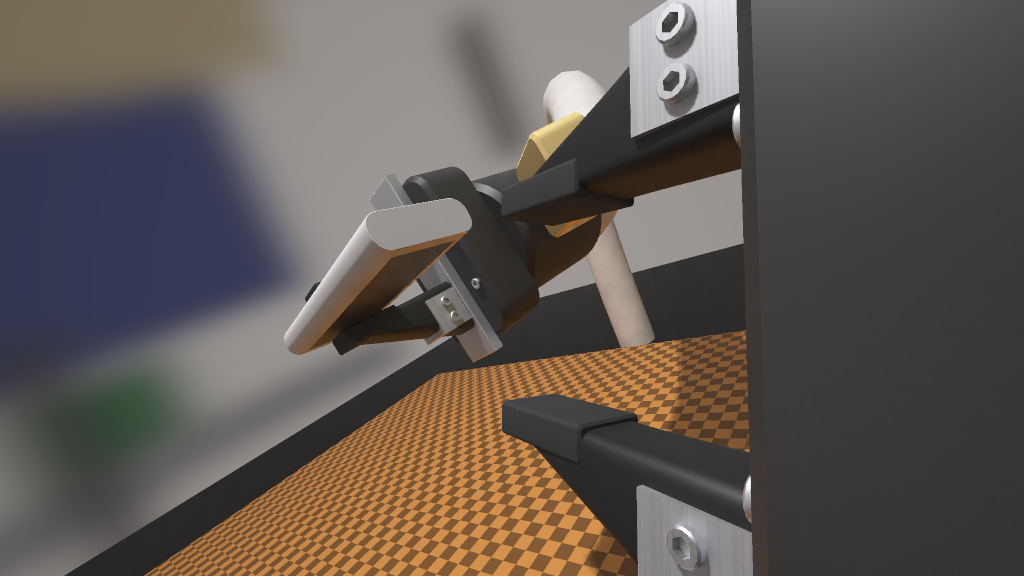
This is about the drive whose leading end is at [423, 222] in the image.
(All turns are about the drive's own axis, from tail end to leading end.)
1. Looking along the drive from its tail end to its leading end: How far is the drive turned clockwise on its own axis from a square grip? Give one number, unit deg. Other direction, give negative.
-6
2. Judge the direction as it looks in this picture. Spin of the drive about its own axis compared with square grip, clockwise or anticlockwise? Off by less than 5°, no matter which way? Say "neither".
Clockwise
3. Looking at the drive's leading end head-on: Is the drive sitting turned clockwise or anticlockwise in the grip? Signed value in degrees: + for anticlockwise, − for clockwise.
-6
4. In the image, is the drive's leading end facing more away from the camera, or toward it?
Toward
